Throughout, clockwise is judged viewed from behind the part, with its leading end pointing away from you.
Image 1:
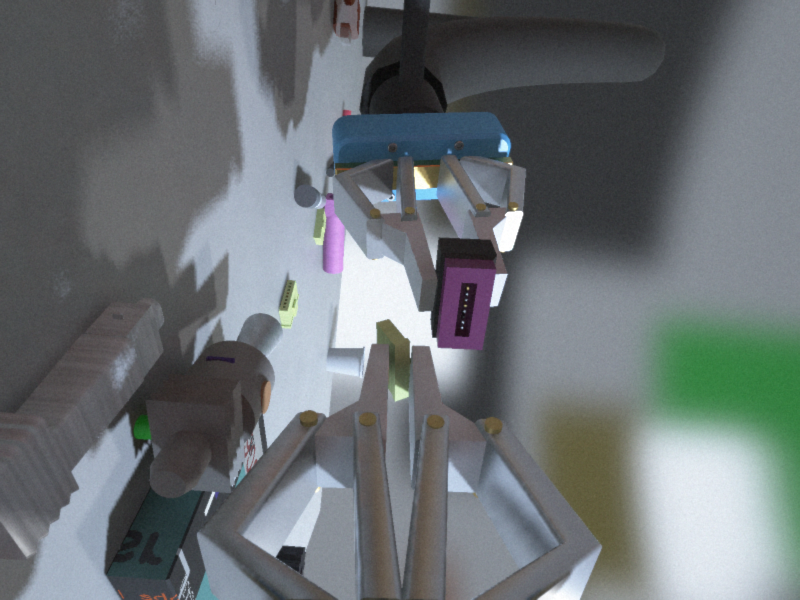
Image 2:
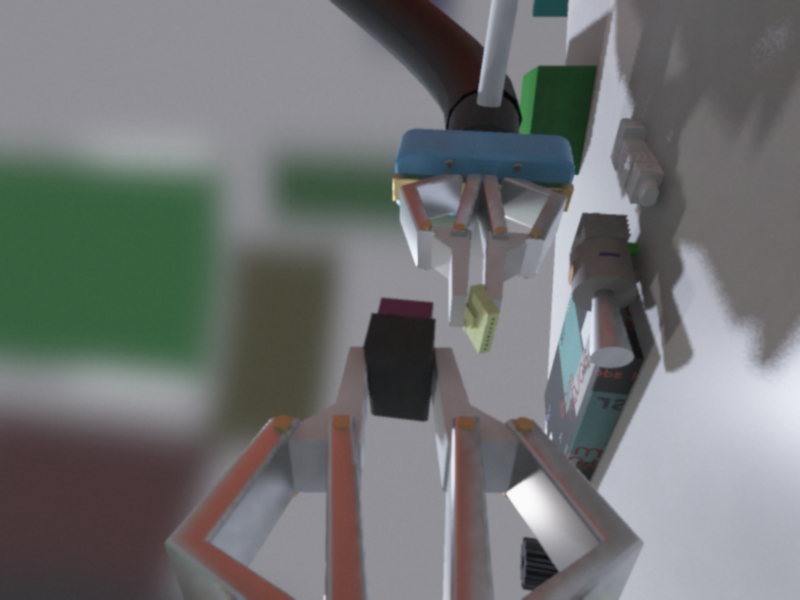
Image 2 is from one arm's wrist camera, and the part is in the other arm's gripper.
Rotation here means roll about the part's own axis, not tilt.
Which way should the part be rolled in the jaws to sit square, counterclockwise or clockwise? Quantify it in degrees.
clockwise, 3°
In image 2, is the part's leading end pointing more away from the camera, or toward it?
toward
